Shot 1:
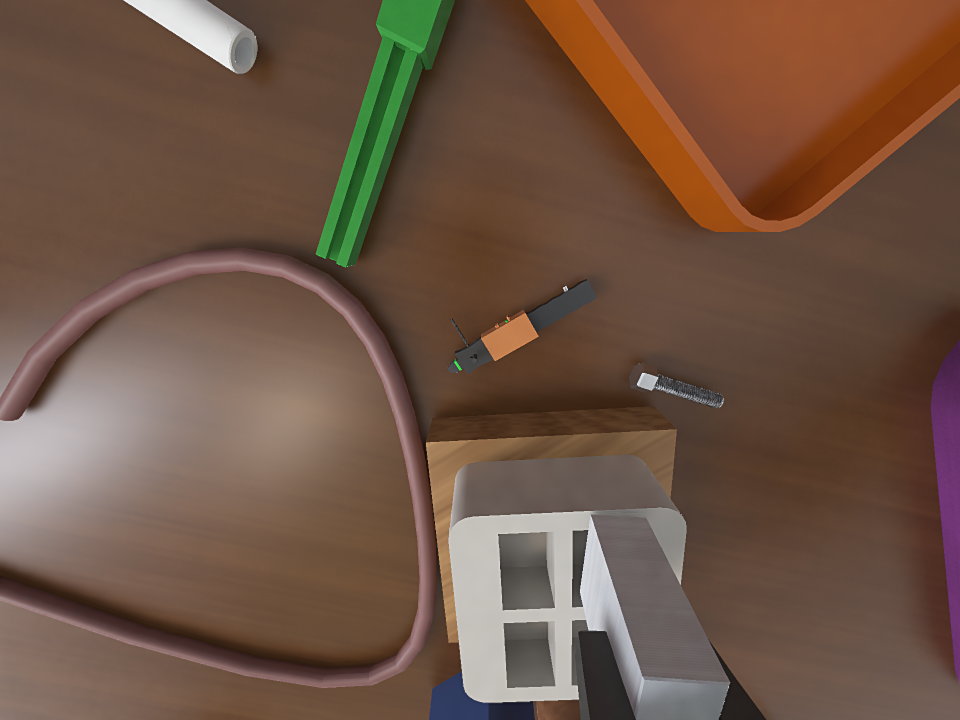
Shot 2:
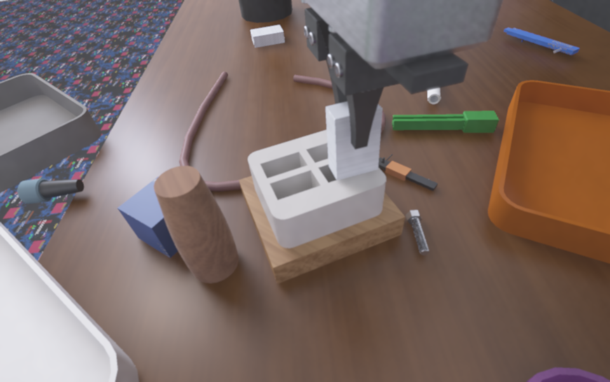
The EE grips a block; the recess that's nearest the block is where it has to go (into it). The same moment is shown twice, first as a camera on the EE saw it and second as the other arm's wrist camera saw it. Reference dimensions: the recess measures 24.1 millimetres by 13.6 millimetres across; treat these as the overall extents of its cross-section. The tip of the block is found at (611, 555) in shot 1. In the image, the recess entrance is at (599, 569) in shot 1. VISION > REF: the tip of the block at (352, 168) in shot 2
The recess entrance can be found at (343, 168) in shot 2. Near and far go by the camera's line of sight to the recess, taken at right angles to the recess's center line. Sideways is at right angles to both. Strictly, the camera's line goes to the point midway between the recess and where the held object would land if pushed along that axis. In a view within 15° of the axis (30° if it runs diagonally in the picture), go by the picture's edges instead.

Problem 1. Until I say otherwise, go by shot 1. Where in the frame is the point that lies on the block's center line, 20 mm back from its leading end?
(637, 631)
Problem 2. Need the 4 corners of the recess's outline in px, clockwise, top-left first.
(572, 530), (629, 528), (624, 605), (572, 607)
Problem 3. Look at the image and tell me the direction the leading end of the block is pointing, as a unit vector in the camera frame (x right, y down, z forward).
[0.05, -0.30, 0.95]
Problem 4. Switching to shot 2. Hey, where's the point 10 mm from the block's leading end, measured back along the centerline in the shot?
(353, 153)
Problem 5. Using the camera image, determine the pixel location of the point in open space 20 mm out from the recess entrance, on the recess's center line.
(343, 138)
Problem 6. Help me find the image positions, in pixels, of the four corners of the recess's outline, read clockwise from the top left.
(318, 167), (356, 154), (368, 169), (328, 182)
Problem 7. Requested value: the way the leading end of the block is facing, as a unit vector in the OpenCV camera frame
[0.09, 0.73, 0.68]
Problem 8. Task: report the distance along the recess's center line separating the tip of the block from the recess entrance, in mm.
0
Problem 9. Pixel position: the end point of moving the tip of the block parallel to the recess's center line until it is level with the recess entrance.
(352, 168)
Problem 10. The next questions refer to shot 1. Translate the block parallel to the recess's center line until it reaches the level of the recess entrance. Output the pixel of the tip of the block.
(610, 553)
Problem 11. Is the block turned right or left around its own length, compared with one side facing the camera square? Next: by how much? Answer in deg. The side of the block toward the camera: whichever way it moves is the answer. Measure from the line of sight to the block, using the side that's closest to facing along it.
22.4° right
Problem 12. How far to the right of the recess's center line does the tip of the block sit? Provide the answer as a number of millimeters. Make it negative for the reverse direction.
4
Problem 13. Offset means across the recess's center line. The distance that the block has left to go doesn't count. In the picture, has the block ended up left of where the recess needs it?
No
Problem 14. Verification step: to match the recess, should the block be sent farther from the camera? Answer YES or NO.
YES
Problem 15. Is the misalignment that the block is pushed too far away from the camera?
No
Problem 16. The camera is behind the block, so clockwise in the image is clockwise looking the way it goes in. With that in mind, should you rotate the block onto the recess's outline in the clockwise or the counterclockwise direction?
Rotate it in the counterclockwise direction.
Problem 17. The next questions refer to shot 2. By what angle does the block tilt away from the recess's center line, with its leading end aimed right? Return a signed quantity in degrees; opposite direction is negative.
1.2
